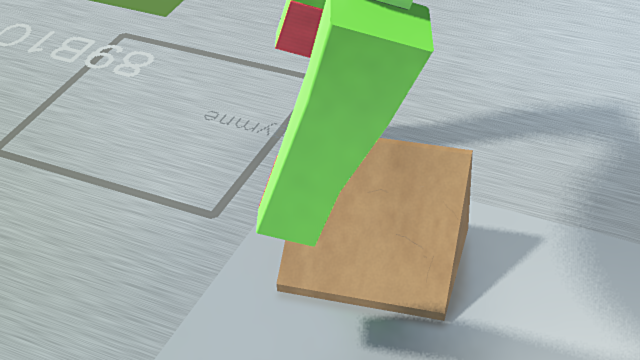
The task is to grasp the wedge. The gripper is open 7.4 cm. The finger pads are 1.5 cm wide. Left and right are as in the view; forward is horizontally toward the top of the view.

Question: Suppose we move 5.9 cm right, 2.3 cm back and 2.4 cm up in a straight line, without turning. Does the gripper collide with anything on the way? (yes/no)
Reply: no
